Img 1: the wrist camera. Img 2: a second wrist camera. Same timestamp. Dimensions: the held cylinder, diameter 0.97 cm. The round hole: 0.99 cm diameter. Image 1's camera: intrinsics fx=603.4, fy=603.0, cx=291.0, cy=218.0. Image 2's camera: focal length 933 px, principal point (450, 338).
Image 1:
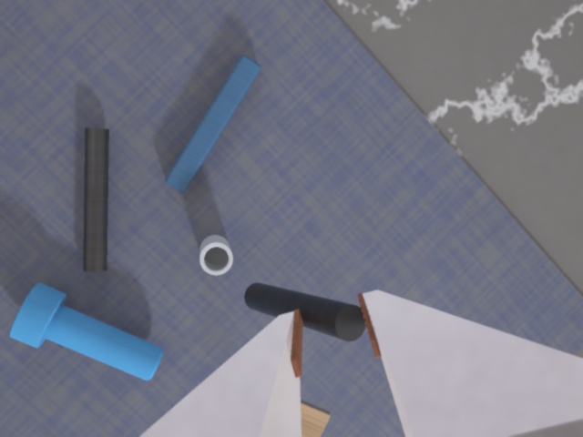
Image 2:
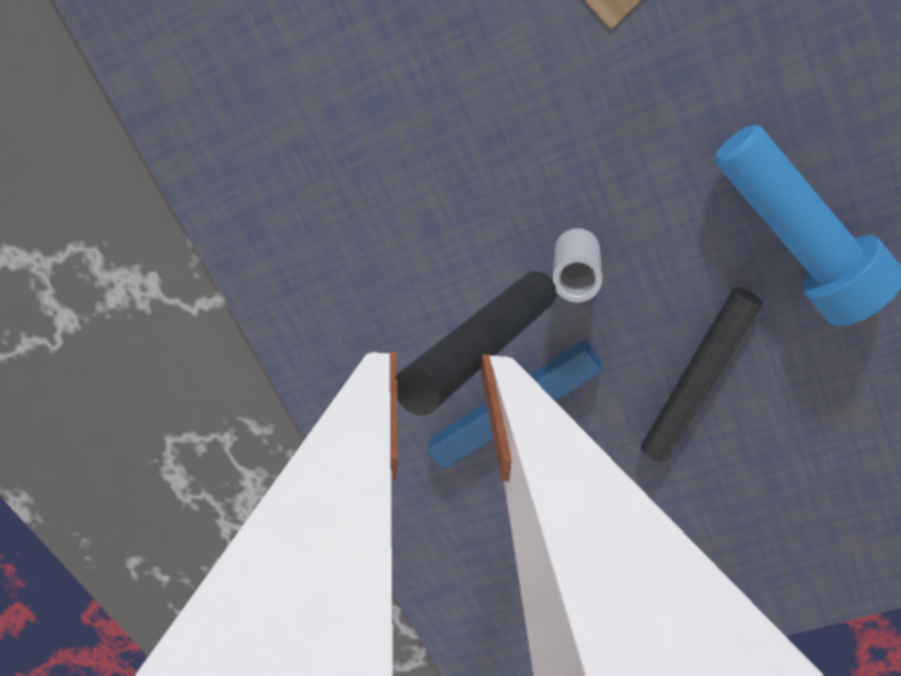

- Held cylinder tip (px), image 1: (257, 296)
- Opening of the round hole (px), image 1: (216, 258)
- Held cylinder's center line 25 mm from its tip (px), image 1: (289, 305)
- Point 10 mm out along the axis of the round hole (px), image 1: (217, 263)
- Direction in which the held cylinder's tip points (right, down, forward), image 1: [-0.46, 0.00, 0.89]
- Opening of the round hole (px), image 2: (577, 279)
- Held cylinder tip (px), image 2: (537, 290)
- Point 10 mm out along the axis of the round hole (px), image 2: (577, 293)
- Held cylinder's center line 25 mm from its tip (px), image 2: (494, 326)
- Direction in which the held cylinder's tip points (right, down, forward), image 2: [0.45, -0.35, 0.82]
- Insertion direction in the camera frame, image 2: [0.12, -0.42, 0.90]
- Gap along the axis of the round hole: 37.5 mm
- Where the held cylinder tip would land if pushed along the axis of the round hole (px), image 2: (542, 239)
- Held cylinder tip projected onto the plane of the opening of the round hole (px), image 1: (248, 275)
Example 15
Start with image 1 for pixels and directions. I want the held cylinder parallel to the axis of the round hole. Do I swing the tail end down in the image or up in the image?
Down
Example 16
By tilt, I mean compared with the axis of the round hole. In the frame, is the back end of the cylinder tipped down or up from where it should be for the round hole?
up
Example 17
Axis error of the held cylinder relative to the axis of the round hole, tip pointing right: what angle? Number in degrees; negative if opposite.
-19
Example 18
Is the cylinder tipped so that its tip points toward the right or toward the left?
Its tip points toward the left.
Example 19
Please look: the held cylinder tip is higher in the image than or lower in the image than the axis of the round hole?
Lower
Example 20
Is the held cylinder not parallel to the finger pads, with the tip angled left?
Yes
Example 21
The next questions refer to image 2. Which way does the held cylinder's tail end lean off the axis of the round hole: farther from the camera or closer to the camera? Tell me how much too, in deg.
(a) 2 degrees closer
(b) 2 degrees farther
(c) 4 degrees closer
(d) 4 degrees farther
a
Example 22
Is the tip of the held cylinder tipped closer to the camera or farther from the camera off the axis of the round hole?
Farther
